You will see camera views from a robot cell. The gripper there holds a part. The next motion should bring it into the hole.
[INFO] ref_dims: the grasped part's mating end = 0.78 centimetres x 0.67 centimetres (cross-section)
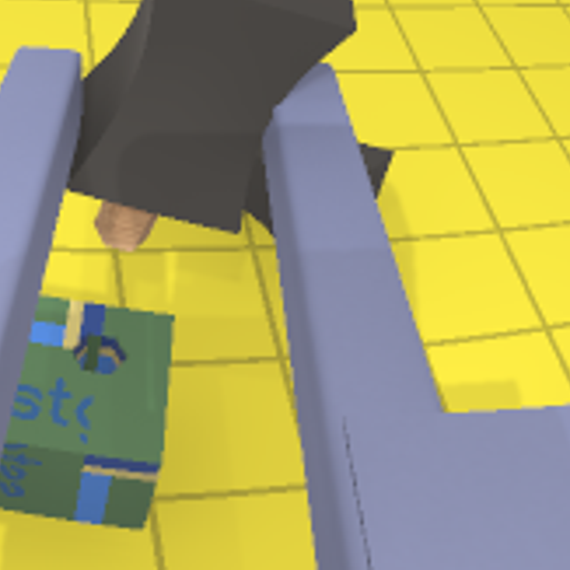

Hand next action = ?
Tilt the part's tail end 11° to the left, pivoting on its lower end. Shift the part 5.0 mm toward the viewer. Then guide it straight in.
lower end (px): (119, 231)
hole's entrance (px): (99, 352)
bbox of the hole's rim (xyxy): [74, 333, 125, 372]
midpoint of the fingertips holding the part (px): (173, 93)
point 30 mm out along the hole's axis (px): (120, 224)
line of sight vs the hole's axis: 35°
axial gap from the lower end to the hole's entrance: 23.0 mm
